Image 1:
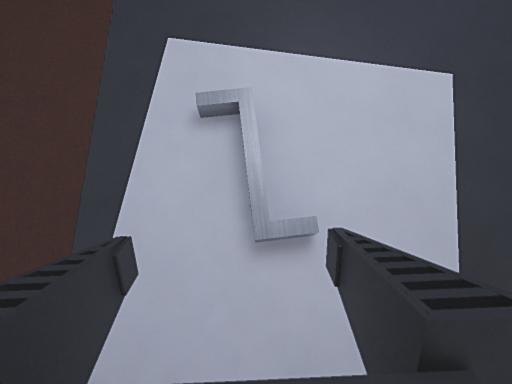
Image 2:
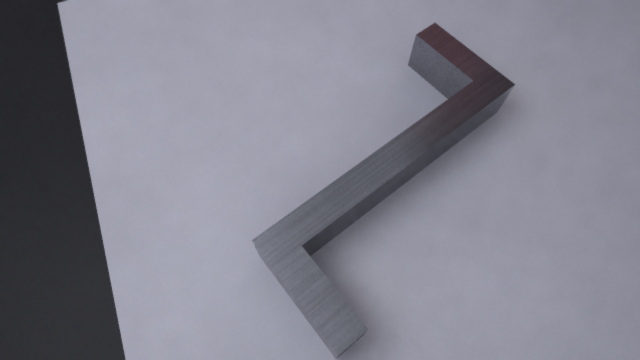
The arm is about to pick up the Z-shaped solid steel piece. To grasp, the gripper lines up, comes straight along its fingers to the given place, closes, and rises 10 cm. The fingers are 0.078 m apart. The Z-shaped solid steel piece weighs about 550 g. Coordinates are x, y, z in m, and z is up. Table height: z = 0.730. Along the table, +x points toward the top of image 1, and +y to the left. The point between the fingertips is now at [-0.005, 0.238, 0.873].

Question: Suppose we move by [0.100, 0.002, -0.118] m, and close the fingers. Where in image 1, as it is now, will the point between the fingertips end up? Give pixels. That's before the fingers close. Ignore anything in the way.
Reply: [241, 145]

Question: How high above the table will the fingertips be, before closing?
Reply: 0.025 m

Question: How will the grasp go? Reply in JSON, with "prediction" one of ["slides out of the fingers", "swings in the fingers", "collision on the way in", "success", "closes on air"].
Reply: {"prediction": "success"}

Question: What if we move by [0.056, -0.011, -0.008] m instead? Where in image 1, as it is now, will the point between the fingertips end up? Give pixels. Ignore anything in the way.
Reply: [258, 135]

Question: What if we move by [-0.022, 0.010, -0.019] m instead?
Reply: [211, 302]

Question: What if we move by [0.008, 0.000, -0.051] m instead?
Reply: [238, 243]

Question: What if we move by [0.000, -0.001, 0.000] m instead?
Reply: [233, 251]
